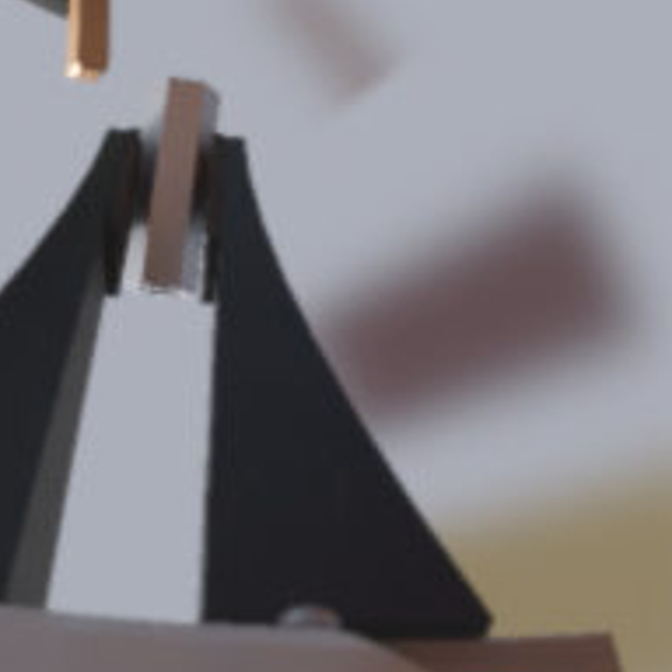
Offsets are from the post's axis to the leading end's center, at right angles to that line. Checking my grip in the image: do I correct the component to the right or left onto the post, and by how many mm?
Left, 18.2 mm
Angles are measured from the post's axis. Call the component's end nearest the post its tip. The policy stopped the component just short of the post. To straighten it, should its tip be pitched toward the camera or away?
Its tip should be pitched away from the camera.
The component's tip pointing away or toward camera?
toward
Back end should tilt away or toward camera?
toward
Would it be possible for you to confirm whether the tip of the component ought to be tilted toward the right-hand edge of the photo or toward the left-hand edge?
It ought to be tilted toward the left-hand edge.
